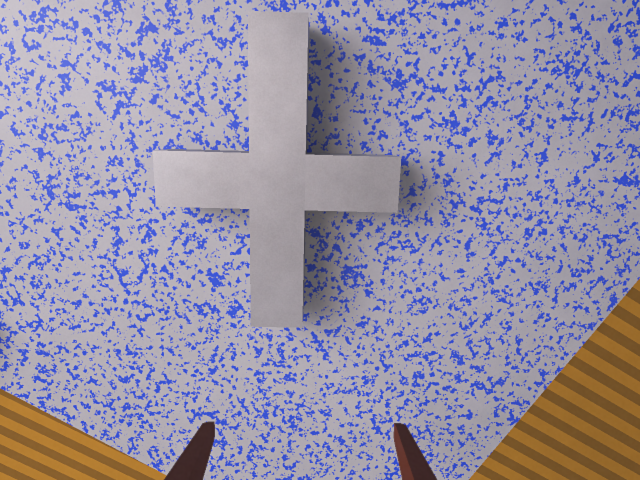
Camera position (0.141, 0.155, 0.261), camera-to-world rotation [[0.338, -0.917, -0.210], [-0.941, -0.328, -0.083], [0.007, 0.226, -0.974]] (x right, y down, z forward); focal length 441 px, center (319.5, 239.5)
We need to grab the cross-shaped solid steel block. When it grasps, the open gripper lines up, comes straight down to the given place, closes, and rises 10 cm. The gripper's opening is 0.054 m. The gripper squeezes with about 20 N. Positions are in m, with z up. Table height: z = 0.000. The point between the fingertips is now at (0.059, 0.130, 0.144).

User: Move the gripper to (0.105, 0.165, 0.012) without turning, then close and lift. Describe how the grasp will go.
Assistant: A finger hits the cross-shaped solid steel block on the way in.

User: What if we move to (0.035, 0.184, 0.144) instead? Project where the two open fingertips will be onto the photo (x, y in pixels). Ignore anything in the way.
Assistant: (19, 441) and (197, 442)

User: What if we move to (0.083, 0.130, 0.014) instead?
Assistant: (277, 248) and (371, 249)

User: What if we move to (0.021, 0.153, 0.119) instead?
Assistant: (140, 452) and (286, 453)

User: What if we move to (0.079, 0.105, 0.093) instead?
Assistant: (316, 326) and (448, 327)
